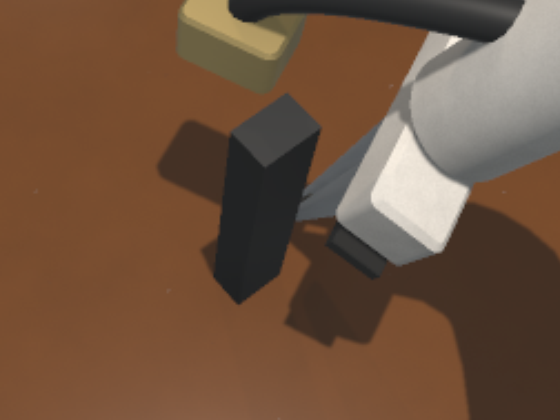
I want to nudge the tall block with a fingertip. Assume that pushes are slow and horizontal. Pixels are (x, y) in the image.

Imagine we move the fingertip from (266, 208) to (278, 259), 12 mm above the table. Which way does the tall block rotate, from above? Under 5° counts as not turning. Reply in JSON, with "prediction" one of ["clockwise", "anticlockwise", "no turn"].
{"prediction": "clockwise"}
